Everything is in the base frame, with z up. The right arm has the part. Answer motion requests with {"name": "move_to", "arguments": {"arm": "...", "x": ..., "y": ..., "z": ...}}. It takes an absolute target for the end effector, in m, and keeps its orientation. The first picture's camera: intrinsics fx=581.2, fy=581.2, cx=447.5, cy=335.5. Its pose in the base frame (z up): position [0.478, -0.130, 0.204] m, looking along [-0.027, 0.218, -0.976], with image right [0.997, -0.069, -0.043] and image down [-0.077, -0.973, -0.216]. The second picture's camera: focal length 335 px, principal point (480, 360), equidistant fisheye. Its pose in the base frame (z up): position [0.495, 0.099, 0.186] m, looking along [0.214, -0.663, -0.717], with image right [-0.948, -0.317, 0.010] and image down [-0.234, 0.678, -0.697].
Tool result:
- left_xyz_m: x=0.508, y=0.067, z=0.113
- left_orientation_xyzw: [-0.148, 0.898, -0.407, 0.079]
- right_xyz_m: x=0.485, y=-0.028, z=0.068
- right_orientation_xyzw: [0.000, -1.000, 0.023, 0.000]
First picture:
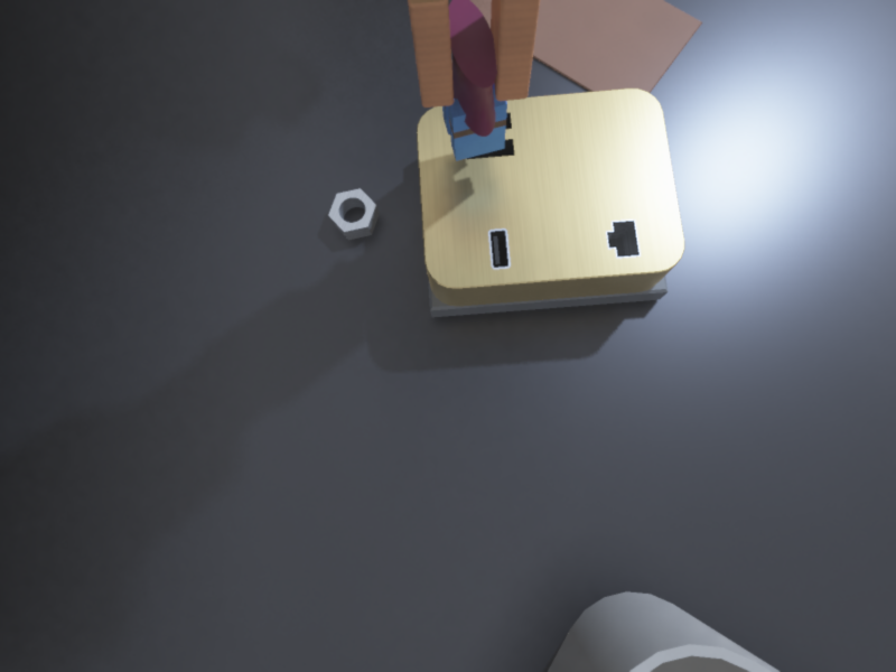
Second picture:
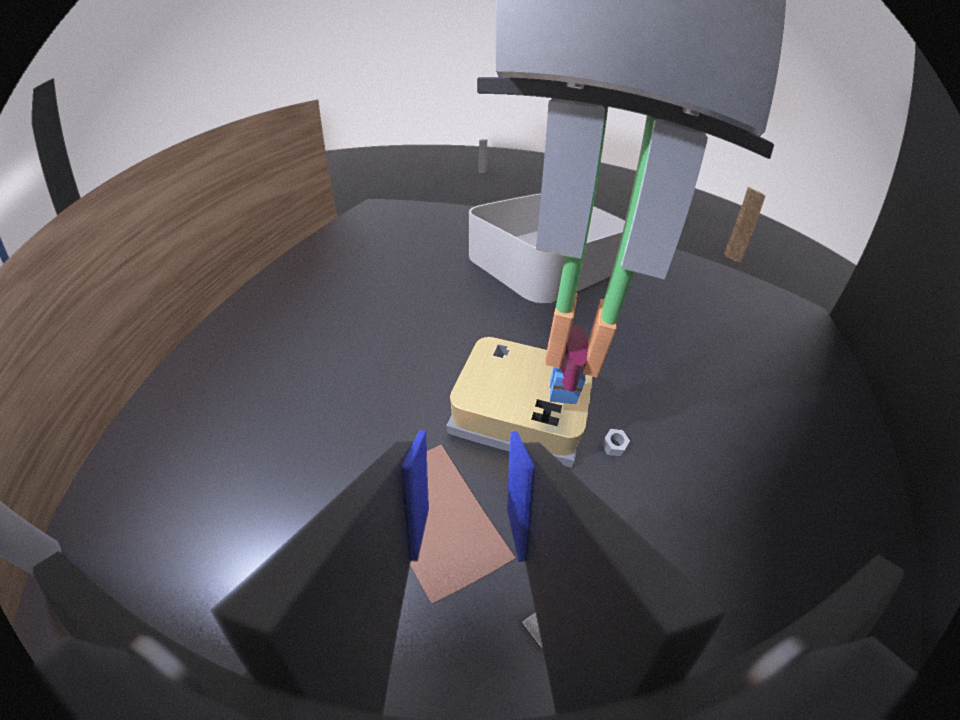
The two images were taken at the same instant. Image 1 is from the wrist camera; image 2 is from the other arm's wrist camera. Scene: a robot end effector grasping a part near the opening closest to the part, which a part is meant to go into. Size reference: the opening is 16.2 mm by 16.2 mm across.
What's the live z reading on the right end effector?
0.068 m
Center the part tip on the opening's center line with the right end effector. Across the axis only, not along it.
{"name": "move_to", "arguments": {"arm": "right", "x": 0.491, "y": -0.021, "z": 0.068}}
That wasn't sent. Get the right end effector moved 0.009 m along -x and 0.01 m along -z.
{"name": "move_to", "arguments": {"arm": "right", "x": 0.476, "y": -0.028, "z": 0.058}}
